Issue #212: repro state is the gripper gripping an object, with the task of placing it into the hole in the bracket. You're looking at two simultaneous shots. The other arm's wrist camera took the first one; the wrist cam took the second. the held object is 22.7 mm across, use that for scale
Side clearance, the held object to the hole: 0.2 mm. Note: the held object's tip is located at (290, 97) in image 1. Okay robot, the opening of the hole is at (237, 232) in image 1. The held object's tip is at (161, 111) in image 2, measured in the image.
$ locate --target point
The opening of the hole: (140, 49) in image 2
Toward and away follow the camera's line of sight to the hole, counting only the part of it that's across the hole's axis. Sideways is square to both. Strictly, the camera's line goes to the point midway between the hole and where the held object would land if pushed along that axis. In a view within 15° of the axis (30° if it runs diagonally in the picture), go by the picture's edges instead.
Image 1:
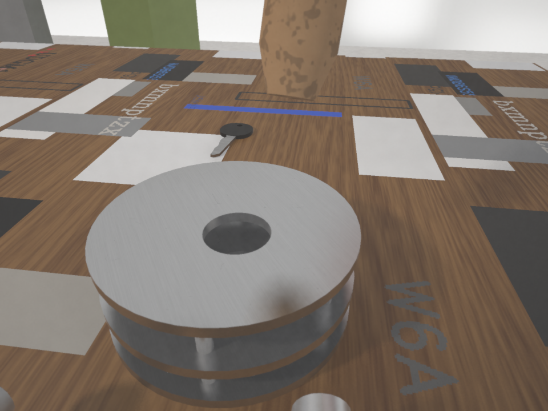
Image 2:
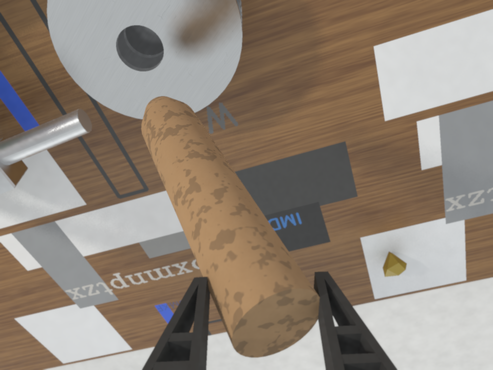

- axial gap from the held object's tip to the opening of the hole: 42.9 mm
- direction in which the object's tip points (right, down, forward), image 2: [-0.38, -0.55, 0.75]
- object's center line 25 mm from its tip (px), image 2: (176, 139)
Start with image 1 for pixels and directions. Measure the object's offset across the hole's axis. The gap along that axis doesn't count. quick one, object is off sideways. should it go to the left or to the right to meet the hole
to the left
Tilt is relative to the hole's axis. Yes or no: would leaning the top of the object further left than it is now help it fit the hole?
yes
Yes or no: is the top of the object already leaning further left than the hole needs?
no
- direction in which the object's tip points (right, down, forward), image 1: [-0.14, 0.96, 0.23]
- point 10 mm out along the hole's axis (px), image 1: (235, 207)
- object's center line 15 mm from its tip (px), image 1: (299, 43)
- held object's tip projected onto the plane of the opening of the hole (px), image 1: (286, 217)
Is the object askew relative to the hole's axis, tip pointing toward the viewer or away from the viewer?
toward
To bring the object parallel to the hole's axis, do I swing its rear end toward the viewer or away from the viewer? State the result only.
toward
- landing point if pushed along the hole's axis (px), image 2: (173, 71)
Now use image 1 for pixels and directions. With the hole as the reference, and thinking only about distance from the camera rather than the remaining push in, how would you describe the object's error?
Further from the camera than the target
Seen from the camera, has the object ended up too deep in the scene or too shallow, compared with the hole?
Too deep
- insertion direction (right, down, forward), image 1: [-0.01, 0.83, 0.55]
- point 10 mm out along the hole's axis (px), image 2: (136, 56)
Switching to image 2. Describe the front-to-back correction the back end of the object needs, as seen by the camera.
Leaning away from the camera
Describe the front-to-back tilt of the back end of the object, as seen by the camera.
Leaning toward the camera
